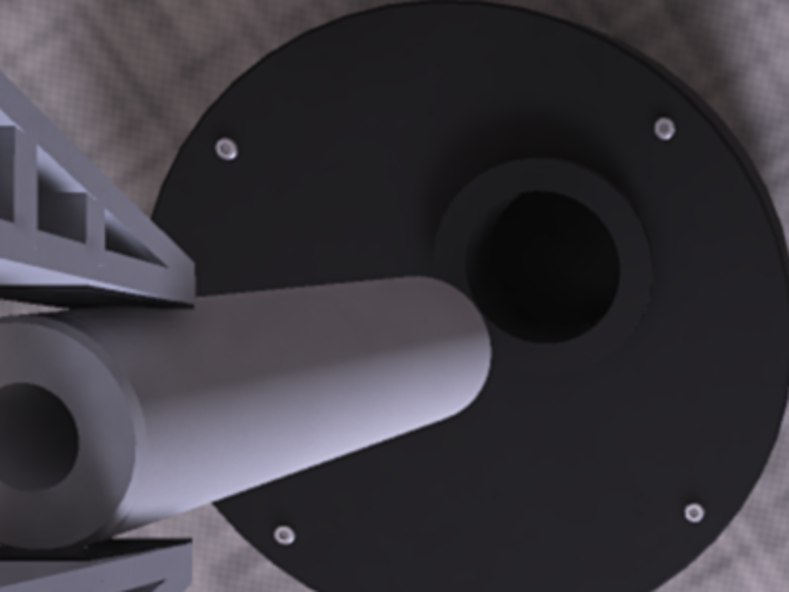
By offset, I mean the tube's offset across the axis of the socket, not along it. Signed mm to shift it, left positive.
-17 mm
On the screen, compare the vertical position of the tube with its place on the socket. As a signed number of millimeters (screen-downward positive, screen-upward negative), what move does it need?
-11 mm
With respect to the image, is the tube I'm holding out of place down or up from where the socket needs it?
down
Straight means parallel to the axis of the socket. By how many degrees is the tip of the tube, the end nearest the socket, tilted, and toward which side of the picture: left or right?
7° to the right
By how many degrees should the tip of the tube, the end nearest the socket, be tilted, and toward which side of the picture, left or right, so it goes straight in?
7° to the left
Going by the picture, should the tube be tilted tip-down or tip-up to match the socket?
tip-up
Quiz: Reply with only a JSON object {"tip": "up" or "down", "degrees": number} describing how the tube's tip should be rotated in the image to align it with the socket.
{"tip": "up", "degrees": 5}
